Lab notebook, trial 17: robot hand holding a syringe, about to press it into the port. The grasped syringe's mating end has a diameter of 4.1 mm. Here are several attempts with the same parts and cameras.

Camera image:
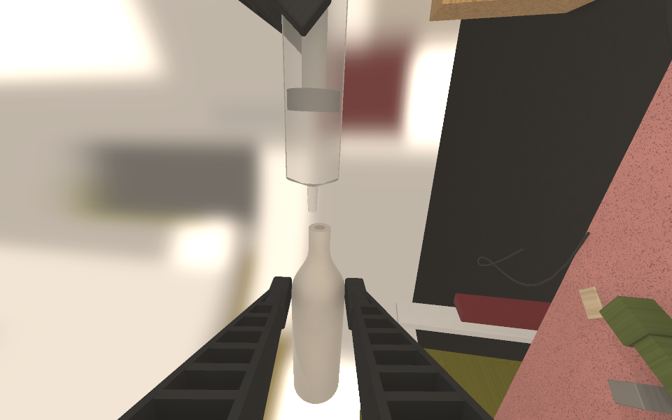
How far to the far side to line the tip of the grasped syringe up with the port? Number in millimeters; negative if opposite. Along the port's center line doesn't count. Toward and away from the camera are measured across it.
10.4
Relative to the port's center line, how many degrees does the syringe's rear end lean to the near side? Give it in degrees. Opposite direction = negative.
0
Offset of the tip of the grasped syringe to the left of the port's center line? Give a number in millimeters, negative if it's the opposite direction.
3.2

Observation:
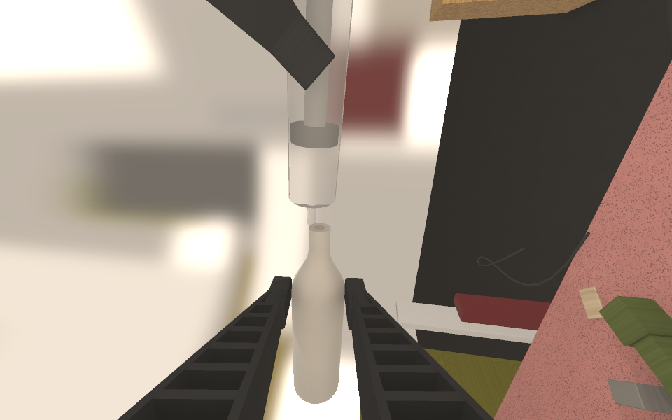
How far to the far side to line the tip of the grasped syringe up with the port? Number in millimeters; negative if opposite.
0.1
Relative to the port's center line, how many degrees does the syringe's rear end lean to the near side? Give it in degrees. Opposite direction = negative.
8
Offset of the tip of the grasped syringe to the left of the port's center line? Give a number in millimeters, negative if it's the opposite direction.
3.7

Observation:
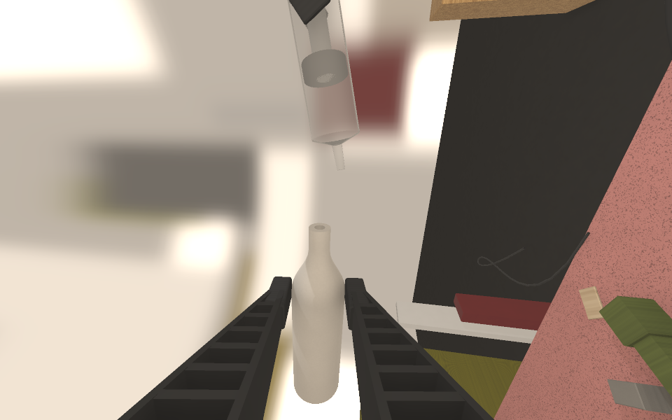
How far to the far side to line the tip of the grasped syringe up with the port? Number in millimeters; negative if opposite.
-0.4
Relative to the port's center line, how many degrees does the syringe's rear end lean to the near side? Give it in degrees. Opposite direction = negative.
-14
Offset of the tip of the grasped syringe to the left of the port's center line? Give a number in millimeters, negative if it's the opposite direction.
-8.0

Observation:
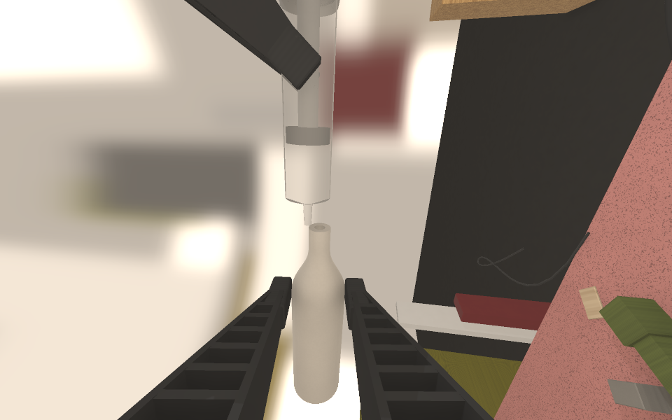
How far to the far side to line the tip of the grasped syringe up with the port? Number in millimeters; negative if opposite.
-2.8
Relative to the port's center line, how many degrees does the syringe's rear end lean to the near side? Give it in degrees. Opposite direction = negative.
0
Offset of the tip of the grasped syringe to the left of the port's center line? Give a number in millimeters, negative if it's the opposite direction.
5.4

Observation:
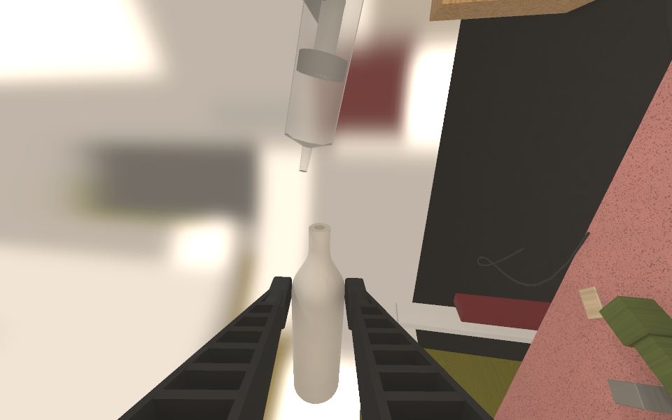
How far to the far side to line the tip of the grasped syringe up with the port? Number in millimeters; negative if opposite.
-2.6
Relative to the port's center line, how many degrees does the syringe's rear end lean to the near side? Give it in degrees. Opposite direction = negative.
2
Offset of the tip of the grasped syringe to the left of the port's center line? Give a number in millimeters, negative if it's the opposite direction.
7.4

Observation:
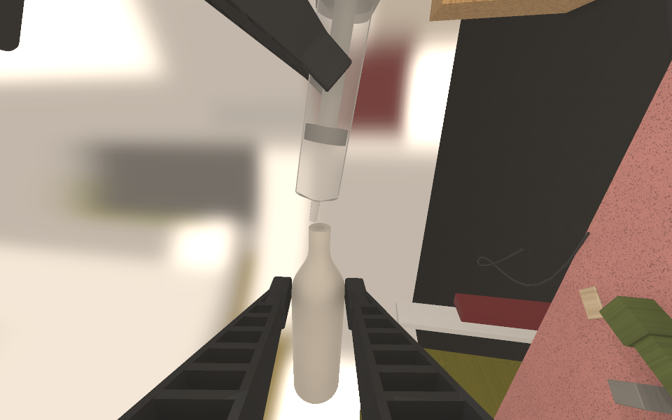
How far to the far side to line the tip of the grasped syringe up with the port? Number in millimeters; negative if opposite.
-5.8
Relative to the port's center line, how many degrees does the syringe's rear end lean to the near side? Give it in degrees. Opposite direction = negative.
0
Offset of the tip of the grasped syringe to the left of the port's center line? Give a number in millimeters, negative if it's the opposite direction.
3.1

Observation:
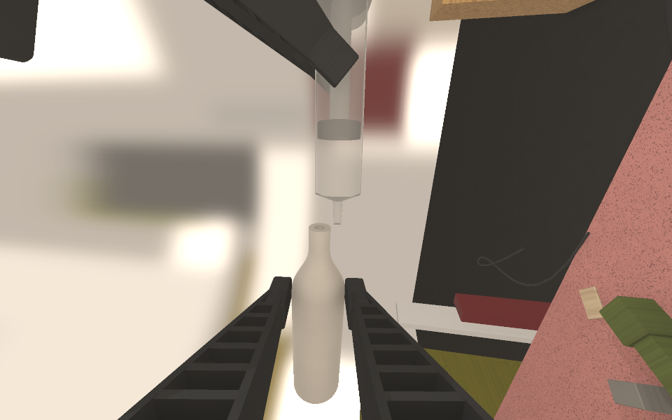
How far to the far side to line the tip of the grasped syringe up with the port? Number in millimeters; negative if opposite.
1.7
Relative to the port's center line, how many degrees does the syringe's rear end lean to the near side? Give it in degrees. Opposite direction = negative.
-10
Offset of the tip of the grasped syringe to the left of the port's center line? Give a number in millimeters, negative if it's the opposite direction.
-7.6

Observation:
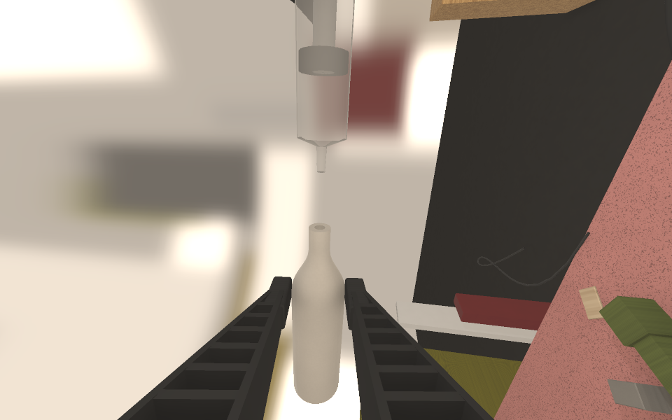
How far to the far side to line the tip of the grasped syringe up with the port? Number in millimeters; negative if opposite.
0.0
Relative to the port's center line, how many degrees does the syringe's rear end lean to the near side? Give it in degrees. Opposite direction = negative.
0
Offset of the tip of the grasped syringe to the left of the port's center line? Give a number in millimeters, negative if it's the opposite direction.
0.0
